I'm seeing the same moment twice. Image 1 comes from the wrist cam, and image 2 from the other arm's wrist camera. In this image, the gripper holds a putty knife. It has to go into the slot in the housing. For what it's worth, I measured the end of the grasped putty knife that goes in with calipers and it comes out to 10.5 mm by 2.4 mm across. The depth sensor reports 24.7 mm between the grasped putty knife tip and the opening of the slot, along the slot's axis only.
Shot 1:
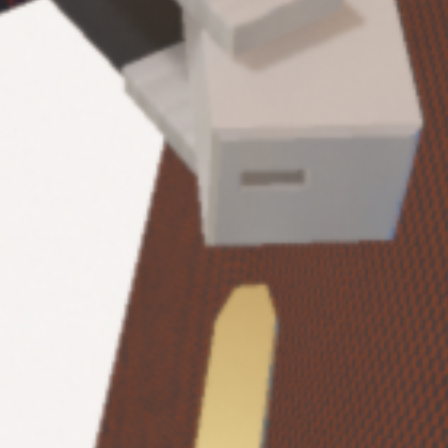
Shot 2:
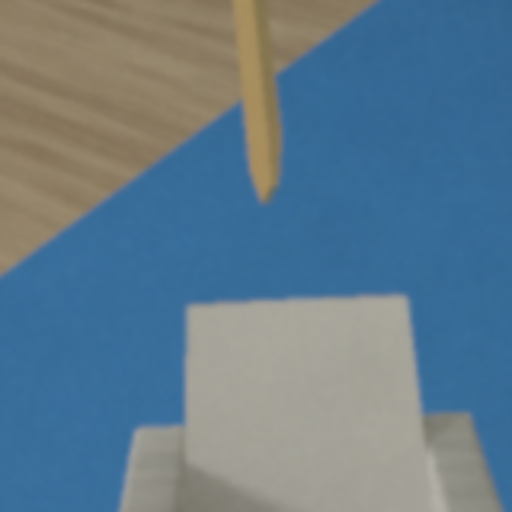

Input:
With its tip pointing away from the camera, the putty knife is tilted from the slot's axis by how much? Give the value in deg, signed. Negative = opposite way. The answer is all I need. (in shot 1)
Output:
5.0
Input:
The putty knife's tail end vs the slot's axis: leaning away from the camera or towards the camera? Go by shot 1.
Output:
Towards
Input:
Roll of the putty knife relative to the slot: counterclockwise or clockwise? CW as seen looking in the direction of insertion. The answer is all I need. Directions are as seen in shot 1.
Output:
Counterclockwise
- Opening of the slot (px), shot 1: (274, 180)
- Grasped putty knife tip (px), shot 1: (251, 288)
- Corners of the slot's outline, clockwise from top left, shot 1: (243, 174), (306, 172), (304, 186), (241, 188)
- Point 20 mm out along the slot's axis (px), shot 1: (285, 264)
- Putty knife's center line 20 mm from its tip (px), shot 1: (239, 378)
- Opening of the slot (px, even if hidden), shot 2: (274, 342)
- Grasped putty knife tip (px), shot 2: (270, 194)
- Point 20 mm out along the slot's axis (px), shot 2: (270, 243)
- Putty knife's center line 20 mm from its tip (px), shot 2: (259, 93)
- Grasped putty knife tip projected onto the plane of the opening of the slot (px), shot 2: (275, 316)
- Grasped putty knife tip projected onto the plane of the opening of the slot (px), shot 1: (239, 182)
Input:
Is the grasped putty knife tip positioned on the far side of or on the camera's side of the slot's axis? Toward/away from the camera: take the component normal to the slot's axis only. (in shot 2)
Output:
Camera's side
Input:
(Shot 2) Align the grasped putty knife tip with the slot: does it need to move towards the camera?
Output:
No
